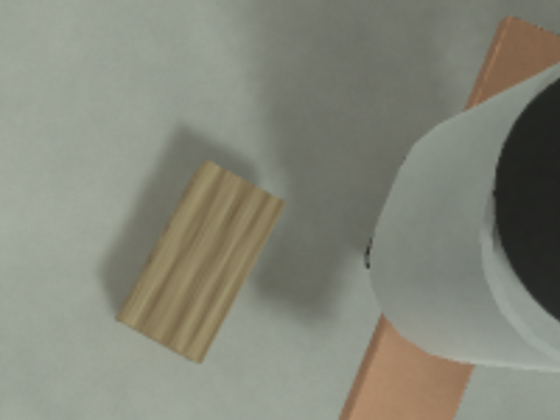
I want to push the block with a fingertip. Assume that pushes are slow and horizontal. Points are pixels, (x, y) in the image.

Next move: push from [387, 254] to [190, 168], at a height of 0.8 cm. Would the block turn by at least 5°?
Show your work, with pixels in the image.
In the image, it goes mostly left.
The center of mass is at [196, 263].
The push's line passes above the center of mass.
Pushing left, above the center of mass, turns it counterclockwise.
Answer: Yes
